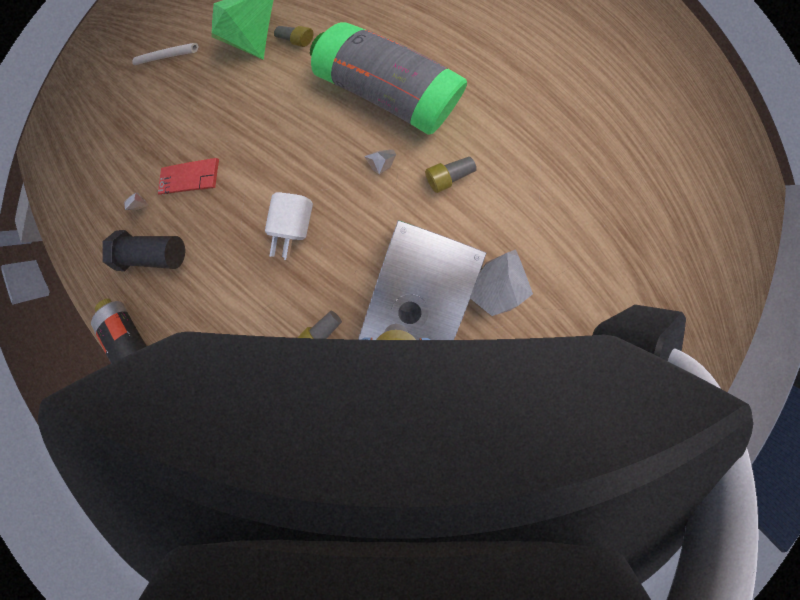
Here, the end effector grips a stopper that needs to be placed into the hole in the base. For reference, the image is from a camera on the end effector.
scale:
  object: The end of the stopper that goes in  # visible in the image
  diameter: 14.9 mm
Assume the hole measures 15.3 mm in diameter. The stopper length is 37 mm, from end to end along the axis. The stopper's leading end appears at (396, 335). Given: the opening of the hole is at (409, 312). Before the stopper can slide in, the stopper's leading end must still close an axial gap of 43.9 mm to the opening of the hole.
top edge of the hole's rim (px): (410, 301)
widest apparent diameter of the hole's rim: 23 px
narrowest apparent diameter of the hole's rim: 22 px
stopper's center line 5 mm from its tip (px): (396, 338)
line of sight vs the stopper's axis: 17°
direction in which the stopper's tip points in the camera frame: [-0.01, -0.18, 0.98]
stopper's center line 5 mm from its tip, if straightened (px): (396, 338)
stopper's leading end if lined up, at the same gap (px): (413, 331)
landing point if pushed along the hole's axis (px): (396, 316)
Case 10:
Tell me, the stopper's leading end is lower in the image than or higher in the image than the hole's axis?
lower
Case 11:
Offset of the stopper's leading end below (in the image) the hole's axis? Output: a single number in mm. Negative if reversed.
2
